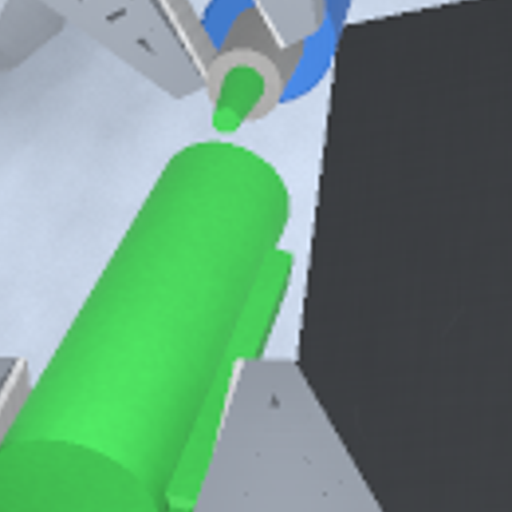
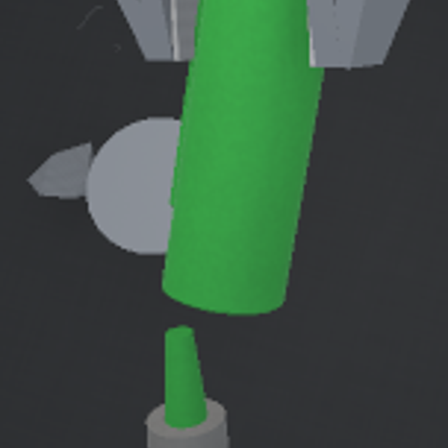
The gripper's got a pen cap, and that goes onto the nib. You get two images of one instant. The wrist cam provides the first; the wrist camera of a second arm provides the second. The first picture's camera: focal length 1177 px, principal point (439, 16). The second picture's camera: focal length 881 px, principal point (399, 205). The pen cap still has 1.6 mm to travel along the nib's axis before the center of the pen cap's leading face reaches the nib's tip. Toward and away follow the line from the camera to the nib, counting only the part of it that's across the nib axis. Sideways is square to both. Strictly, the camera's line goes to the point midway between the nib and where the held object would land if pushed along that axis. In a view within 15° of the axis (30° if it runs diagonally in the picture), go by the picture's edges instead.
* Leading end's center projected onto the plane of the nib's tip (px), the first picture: (228, 189)
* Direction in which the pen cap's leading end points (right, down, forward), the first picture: [0.14, -0.46, 0.88]
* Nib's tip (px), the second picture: (179, 332)
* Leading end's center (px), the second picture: (223, 294)
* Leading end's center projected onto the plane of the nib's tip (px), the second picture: (224, 306)
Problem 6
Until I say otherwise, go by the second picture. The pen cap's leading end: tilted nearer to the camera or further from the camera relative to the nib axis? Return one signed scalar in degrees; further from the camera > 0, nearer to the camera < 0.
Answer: -4
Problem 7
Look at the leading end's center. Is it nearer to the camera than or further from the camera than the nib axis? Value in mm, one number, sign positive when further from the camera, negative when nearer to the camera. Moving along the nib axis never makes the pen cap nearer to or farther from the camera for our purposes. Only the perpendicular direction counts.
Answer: 5.6
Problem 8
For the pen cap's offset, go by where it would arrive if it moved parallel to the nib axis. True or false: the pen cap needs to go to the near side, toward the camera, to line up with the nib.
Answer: True
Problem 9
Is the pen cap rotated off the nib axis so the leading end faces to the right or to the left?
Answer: Left
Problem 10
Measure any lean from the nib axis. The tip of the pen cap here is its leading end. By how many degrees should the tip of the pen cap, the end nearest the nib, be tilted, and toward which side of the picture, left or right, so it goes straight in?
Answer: 12° to the right
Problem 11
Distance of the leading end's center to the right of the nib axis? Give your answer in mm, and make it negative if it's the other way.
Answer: 5.0
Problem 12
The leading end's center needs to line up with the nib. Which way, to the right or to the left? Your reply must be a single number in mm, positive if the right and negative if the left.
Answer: -5.0
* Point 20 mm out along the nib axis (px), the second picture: (164, 149)
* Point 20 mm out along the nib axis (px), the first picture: (179, 210)
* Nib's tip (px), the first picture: (225, 121)
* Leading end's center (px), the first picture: (225, 196)
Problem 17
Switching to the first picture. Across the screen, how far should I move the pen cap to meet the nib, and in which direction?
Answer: 3.3 mm to the left
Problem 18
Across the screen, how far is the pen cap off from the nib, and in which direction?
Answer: 3.3 mm to the right
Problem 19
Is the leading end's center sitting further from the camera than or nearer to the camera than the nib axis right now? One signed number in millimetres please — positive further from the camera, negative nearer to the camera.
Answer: 6.8
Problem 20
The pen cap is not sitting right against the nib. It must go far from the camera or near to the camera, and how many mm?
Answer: Near to the camera, by 6.8 mm.
